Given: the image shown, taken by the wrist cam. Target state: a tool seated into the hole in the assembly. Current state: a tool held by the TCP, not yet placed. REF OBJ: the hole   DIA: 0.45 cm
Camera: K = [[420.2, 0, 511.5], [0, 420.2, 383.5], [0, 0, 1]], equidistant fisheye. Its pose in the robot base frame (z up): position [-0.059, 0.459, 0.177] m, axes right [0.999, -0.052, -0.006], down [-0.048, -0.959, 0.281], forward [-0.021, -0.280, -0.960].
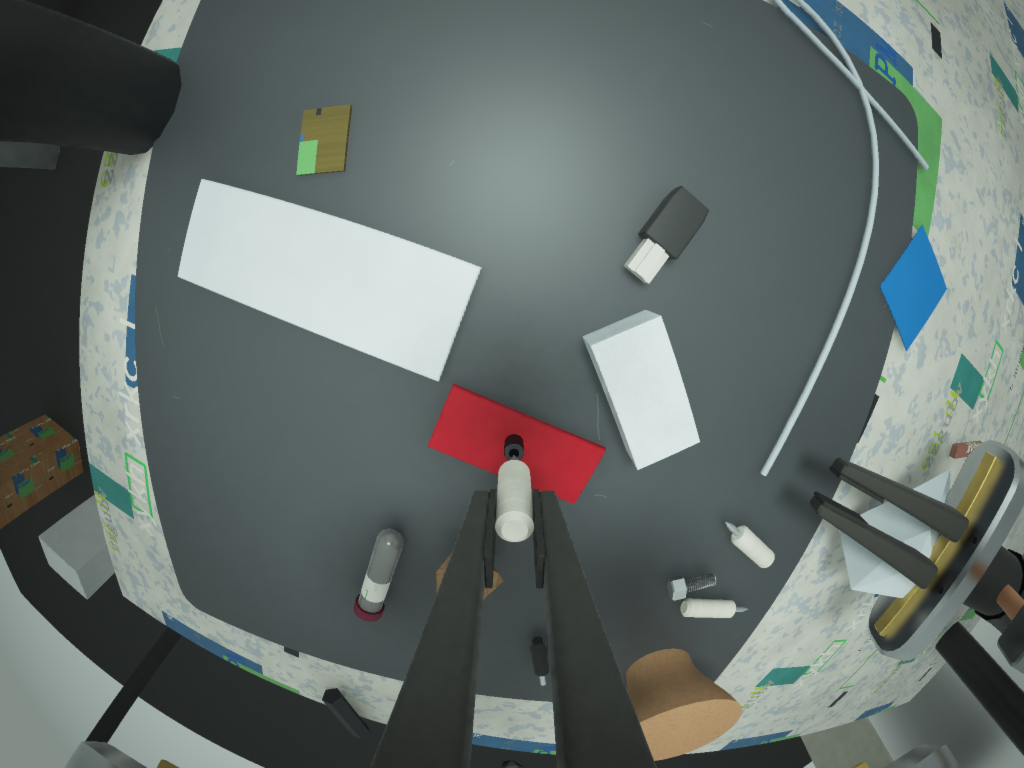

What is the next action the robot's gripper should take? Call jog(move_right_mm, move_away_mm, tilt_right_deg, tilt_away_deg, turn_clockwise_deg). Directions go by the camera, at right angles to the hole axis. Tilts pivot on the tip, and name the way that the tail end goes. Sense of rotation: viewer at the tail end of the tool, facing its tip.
jog(-0.1, -0.2, 0, 0, 0)
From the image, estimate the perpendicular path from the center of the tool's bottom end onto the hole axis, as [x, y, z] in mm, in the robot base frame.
[-0.1, 0.2, 0.0]
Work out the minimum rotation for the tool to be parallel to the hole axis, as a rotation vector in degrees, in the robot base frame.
[0, 0, 0]
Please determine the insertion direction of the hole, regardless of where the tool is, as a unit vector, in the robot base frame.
[0.00, 0.00, -1.00]
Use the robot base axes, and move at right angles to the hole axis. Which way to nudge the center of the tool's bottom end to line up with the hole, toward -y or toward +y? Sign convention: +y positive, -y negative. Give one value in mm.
0.2
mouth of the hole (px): (513, 453)
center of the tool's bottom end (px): (514, 455)
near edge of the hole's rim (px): (513, 448)
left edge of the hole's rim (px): (508, 453)
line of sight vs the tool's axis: 26°
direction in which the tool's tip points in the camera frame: [0.00, -0.28, 0.96]
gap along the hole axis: 1.8 mm
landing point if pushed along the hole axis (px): (514, 453)
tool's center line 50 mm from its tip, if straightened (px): (513, 524)
